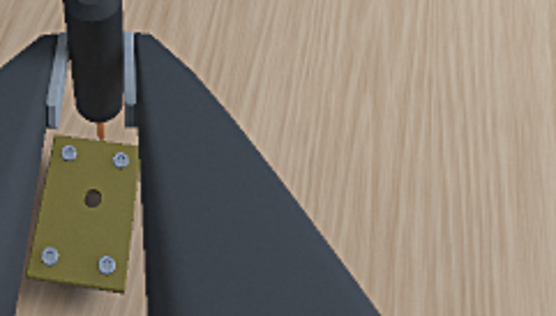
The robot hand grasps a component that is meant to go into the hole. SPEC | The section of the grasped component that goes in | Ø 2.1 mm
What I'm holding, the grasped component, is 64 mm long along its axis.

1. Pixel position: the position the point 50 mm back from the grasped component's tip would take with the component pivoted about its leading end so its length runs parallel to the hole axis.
[95, 30]

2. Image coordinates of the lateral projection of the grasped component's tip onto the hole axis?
[86, 141]

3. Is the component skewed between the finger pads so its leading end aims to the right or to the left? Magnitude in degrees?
0 degrees

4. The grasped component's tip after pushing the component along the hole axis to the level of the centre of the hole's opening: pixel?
[105, 197]

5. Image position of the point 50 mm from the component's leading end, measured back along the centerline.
[94, 30]

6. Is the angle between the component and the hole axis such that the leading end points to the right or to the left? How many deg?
0 degrees

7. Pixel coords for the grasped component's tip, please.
[101, 140]

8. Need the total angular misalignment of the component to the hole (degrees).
0 degrees
